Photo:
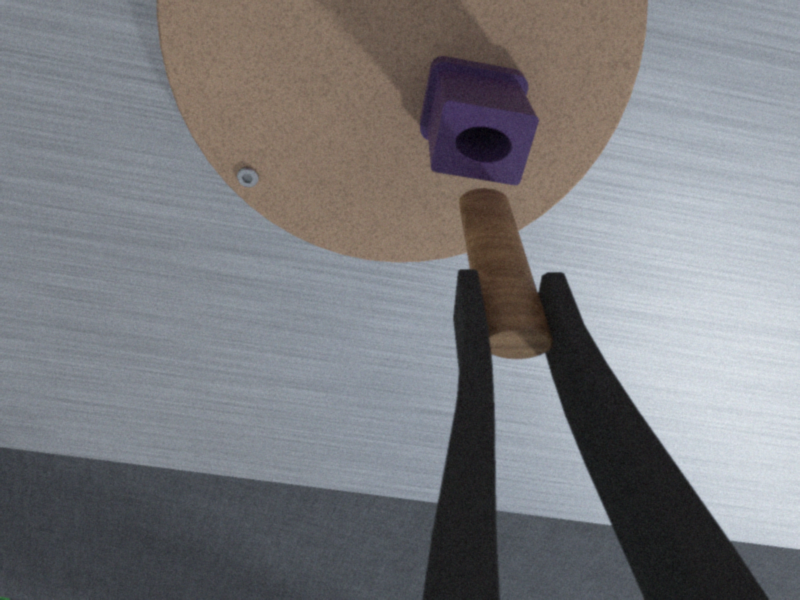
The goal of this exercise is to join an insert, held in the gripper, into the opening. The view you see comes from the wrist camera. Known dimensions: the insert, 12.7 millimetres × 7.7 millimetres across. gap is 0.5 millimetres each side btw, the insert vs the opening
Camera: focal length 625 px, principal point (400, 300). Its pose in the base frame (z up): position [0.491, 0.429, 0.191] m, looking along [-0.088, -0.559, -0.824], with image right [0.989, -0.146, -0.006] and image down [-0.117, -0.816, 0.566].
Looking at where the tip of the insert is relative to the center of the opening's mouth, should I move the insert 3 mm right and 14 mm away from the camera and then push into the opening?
Not yet. That move goes the wrong way. Turn the insert 8° clockwise, as seen from its rear end. Move the insert 3 mm right and 14 mm towards the camera. Then guide it straight in.
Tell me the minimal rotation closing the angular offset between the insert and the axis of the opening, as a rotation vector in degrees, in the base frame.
[0, 0, 0]
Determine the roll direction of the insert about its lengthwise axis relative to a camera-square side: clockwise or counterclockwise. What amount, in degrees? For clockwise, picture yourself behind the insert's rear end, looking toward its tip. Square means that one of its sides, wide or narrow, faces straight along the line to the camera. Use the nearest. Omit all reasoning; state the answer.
Clockwise, 18°
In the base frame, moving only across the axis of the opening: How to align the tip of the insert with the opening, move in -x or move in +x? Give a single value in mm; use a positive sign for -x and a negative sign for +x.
-1
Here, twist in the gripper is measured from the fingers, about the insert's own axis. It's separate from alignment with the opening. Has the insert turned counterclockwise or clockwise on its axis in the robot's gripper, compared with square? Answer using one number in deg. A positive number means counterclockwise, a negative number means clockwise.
0
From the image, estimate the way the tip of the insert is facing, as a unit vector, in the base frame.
[0.00, 0.00, -1.00]
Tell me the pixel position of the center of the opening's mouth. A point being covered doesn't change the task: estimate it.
(483, 144)
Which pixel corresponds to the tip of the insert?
(483, 201)
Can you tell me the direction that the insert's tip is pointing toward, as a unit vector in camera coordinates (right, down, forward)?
[0.01, -0.57, 0.82]
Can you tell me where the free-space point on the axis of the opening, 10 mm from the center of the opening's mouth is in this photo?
(488, 160)
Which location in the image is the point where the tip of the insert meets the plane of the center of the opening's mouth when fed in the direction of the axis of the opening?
(483, 201)
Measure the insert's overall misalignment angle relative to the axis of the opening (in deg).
0°
